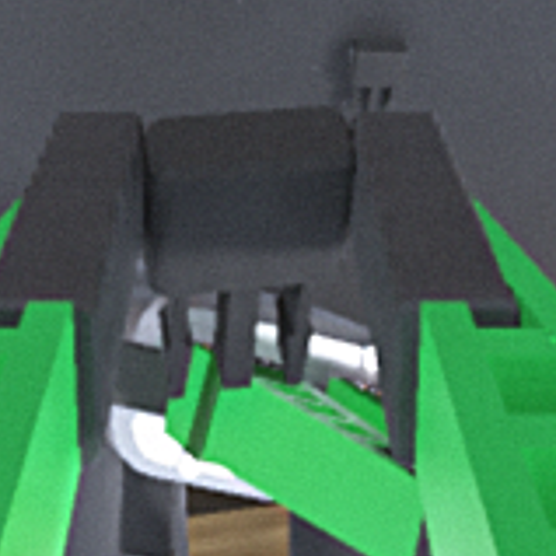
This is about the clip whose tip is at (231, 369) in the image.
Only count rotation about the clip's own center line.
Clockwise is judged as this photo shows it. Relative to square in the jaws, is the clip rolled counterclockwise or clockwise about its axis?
counterclockwise

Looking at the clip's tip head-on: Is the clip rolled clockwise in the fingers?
yes

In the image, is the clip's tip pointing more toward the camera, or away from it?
away

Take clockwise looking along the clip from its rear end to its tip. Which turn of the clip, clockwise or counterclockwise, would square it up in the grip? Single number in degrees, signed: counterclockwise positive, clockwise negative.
-11
